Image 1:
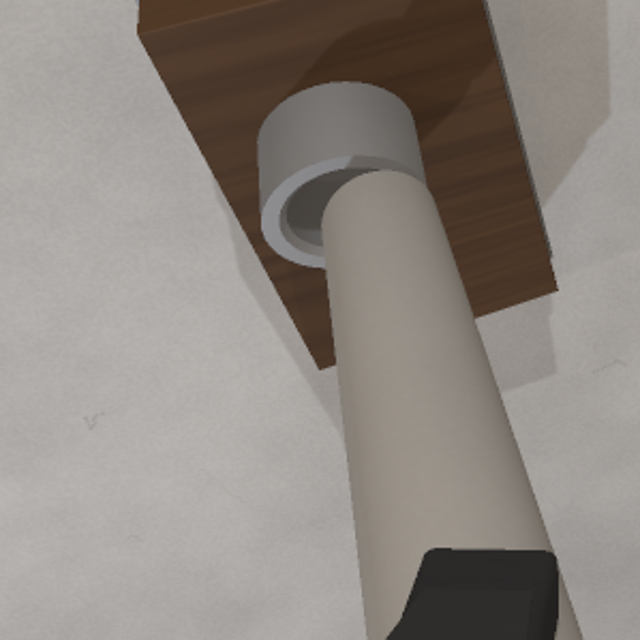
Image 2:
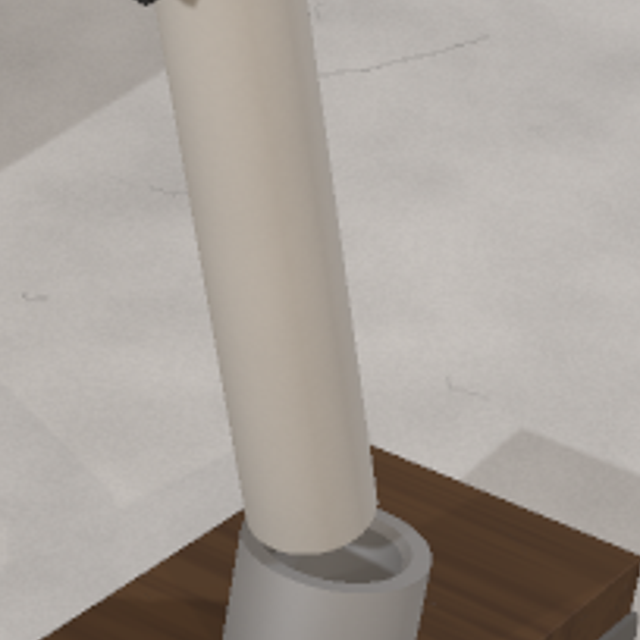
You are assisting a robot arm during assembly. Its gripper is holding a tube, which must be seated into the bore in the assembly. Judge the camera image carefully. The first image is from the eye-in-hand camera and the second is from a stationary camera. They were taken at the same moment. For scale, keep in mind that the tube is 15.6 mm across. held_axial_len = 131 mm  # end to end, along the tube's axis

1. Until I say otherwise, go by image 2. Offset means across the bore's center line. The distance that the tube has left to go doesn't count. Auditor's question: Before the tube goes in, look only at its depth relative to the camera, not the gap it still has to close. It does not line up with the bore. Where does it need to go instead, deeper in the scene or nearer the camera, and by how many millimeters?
Nearer the camera, 2.1 mm
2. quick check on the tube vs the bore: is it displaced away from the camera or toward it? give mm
away from the camera, 2.1 mm
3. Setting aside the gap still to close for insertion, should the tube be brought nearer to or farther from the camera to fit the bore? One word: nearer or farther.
nearer
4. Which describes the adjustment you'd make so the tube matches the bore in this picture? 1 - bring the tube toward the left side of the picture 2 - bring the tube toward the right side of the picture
2
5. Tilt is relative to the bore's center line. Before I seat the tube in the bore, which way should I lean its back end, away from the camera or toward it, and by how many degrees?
Away from the camera, by 17 degrees.
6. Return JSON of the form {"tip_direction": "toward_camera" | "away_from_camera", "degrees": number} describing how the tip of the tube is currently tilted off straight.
{"tip_direction": "away_from_camera", "degrees": 17}
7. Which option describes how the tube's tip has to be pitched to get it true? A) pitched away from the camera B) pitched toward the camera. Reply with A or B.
B
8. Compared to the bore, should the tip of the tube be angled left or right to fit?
Left.
